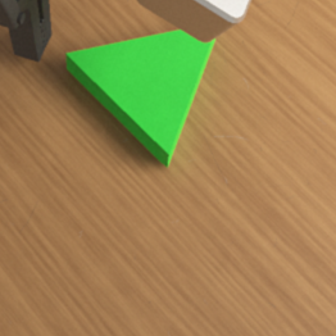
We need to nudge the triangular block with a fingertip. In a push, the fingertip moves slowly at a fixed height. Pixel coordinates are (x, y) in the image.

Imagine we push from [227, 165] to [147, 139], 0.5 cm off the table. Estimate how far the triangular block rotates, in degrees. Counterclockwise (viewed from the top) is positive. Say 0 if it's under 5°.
-23
